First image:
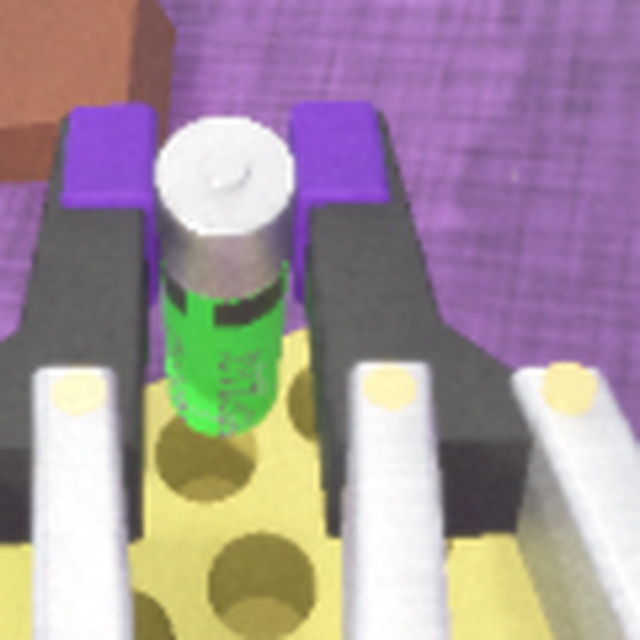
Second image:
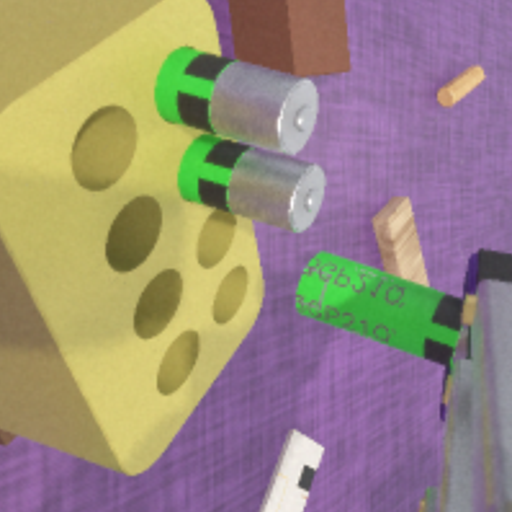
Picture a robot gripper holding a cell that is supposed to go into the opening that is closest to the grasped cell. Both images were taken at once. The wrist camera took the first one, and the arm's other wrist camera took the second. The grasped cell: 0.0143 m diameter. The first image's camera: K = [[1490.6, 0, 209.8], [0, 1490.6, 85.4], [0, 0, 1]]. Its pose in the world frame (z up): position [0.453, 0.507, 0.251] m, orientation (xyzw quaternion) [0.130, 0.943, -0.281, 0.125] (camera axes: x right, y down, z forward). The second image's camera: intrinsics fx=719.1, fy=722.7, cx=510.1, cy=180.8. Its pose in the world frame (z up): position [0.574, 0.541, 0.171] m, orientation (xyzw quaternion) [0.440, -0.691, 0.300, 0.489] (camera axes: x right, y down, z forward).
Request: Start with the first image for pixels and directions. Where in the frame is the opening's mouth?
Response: (206,453)
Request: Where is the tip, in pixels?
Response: (223,384)
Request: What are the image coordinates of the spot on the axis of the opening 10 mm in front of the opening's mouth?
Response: (204,421)
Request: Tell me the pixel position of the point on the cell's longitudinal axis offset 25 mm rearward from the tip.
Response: (224,291)
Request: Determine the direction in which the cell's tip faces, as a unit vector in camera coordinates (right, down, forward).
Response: [0.00, 0.59, 0.81]
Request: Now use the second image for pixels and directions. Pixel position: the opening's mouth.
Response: (217,236)
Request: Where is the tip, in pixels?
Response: (311,282)
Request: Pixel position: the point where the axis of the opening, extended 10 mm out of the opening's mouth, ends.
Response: (257,248)
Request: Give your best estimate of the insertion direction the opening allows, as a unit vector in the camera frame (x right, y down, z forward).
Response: [-0.95, -0.26, 0.14]
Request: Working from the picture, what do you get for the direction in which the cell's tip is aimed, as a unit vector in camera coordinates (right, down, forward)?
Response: [-0.94, -0.29, 0.17]
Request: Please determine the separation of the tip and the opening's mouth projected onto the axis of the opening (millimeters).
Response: 24.7
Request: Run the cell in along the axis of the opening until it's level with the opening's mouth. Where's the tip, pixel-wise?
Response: (211,251)
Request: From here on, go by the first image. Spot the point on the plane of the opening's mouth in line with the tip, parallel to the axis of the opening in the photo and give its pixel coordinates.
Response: (225,466)
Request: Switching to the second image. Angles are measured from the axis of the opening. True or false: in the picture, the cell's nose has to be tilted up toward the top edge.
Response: False
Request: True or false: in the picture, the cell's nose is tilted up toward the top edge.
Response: True
